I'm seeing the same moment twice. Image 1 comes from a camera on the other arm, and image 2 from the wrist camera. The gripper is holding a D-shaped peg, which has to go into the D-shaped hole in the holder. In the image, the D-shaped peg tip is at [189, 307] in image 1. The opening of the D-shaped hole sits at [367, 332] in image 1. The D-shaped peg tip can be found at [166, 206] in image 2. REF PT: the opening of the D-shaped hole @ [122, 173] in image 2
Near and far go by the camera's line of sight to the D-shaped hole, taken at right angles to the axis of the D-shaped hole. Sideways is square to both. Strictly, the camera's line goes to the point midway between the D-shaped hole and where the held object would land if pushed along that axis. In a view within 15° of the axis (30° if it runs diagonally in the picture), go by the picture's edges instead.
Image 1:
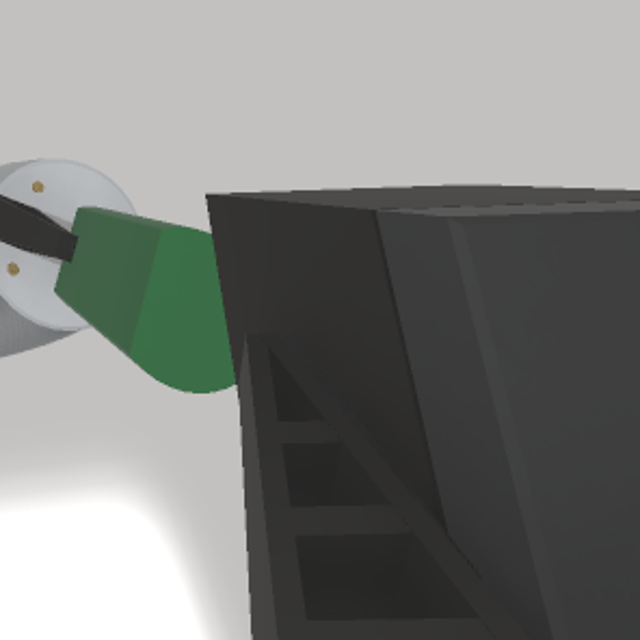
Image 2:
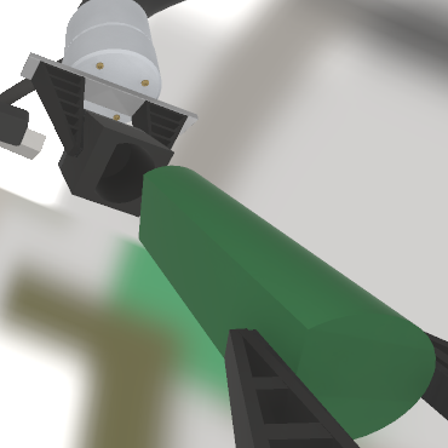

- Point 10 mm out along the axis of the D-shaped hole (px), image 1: [326, 317]
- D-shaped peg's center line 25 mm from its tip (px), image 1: [149, 287]
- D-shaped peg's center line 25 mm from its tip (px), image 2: [200, 240]
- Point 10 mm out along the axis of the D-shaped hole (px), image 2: [128, 181]
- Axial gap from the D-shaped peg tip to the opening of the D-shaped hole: 54.6 mm
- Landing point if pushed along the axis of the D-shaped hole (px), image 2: [120, 160]
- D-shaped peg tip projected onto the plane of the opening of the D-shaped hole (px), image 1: [348, 384]
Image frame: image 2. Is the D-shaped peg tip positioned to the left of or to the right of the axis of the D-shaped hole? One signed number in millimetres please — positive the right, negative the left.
-1.8
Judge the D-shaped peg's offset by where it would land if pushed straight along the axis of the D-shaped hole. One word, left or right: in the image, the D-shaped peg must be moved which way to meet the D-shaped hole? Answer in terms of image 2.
right
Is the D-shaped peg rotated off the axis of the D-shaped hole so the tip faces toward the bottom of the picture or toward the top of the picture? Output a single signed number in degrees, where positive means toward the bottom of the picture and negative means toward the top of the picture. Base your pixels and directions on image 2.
-0.3
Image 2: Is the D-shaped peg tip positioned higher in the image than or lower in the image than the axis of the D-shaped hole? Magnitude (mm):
8.1 mm higher
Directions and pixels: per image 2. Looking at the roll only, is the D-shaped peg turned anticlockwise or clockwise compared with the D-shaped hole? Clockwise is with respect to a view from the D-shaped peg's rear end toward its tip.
Anticlockwise
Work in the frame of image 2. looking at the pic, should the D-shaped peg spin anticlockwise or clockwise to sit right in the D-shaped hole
clockwise
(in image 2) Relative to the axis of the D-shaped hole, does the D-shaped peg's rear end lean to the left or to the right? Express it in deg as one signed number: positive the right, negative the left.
0.7
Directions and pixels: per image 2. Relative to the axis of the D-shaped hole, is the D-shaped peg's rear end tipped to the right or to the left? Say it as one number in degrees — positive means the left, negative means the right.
-0.7
